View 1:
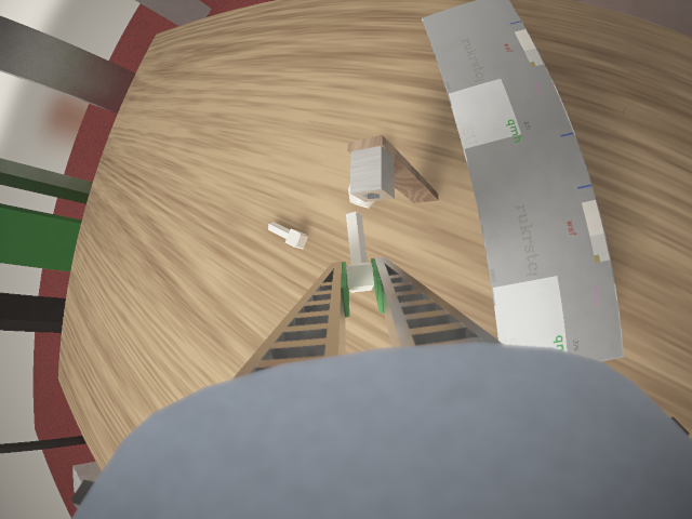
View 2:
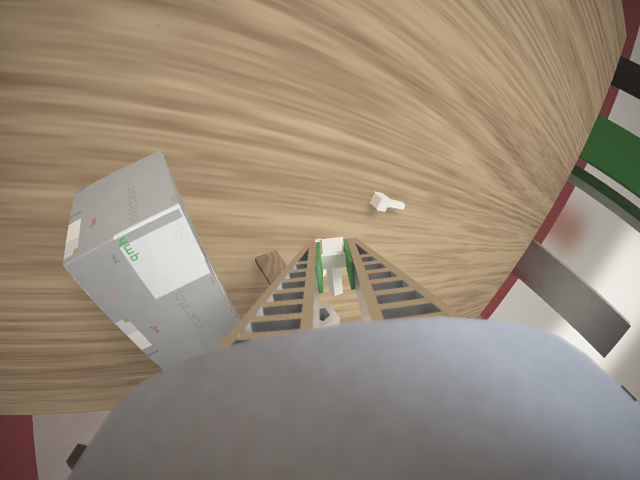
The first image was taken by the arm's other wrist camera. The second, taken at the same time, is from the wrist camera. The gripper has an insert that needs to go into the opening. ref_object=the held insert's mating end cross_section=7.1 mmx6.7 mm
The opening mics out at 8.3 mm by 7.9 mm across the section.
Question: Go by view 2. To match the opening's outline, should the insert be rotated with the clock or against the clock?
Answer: against

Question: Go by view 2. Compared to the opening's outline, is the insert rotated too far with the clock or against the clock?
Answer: with

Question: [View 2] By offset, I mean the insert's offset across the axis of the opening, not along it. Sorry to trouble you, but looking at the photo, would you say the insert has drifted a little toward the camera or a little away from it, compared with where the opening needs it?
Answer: away

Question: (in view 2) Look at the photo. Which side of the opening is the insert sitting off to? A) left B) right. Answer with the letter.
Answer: B

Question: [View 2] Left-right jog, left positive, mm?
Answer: 6.6 mm

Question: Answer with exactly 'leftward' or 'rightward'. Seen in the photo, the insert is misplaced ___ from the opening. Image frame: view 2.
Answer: rightward

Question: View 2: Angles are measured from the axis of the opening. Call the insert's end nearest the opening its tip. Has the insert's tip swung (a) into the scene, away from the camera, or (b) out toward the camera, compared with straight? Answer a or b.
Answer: a

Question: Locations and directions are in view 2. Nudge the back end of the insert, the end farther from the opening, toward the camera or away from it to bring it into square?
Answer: Away from it

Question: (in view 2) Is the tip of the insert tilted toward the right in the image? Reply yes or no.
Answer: yes
